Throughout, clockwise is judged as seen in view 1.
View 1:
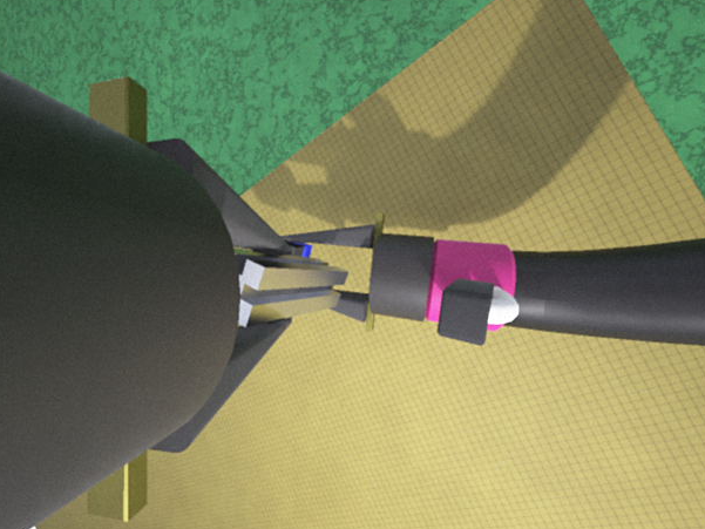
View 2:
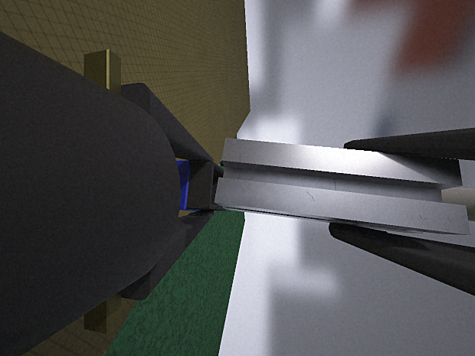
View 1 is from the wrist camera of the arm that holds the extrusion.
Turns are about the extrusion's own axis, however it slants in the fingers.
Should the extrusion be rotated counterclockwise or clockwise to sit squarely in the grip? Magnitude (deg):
counterclockwise, 22.7°
